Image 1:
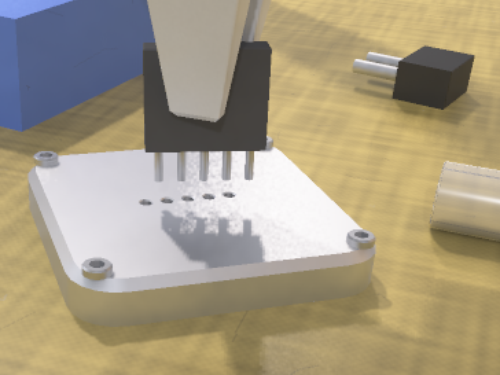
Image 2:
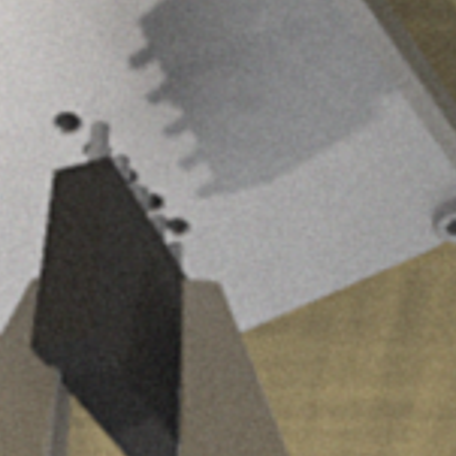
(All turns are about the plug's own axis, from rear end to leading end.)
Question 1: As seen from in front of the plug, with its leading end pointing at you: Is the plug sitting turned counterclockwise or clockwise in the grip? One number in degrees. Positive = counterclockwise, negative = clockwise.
-23
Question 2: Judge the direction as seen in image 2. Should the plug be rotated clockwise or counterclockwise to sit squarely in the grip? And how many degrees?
23° clockwise
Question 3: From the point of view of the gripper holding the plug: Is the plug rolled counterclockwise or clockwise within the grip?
Counterclockwise
